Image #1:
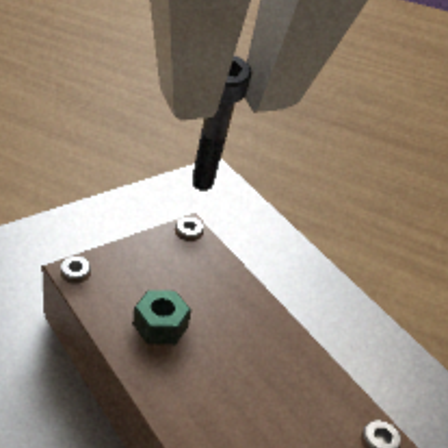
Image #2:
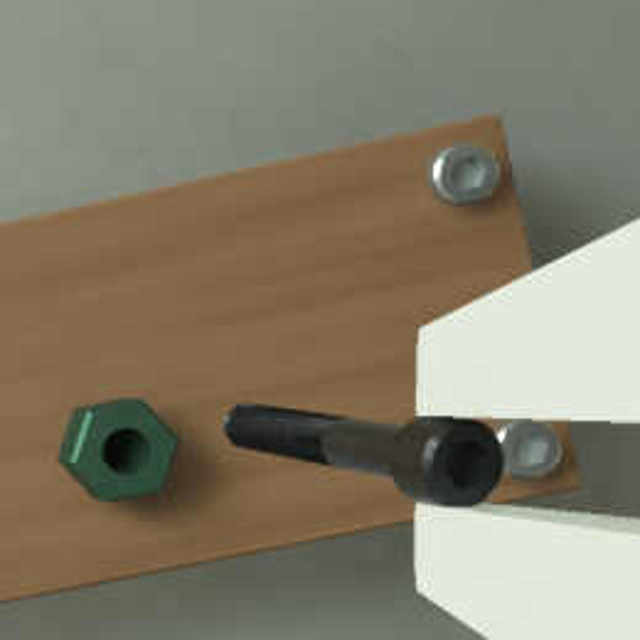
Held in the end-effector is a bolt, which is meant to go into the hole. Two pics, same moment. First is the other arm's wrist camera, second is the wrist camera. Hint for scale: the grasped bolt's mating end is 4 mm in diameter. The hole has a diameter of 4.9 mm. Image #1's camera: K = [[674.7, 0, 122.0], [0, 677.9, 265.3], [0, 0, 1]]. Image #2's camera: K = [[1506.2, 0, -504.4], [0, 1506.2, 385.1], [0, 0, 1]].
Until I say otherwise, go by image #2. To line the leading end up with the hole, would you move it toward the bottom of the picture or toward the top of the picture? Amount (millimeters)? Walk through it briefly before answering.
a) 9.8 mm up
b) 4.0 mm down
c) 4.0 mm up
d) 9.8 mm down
Leading end at (244, 425), hole at (126, 451)
Gap along the axis ≈ 29.9 mm
Pushed straight in, it lands at (128, 412)
Its miss has a component of 38.5 px toward the top of the picture
Scale that way ≈ 9.68 px/mm
Offset = 38.5 / 9.68 = 4.0 mm
Answer: b
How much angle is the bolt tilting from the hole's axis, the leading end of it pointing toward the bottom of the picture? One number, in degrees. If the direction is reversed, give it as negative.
-2
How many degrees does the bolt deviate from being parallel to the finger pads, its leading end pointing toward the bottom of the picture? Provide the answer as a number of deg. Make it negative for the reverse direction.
-5
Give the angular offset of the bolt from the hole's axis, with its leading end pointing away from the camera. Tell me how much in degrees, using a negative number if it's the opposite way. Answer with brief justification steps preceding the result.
Leading end at (244, 425)
20 mm back along its center line: (420, 456)
If it were straight, that would be at (358, 437)
The difference has a component of 68.6 px further from the camera
At about 14.92 px/mm, that's 68.6 / 14.92 = 4.6 mm
Its tail end leans asin(4.6 / 20) = 13° that way, so its leading end points nearer to the camera
Answer: -13
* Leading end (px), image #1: (202, 182)
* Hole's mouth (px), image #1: (162, 307)
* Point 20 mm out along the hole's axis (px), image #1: (173, 230)
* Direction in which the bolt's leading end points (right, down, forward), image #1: [-0.05, 0.52, 0.85]
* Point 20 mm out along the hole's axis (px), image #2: (198, 464)
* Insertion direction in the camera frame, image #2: [0.09, -0.02, 1.00]
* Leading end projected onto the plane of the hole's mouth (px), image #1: (182, 304)
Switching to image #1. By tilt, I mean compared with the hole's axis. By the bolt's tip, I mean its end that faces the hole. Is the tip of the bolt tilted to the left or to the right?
The tip is tilted to the left.
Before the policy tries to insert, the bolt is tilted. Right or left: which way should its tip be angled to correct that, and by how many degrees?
Right, 2 degrees
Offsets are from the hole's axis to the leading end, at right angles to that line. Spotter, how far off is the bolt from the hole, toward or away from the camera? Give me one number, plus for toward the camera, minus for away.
-1.6 mm
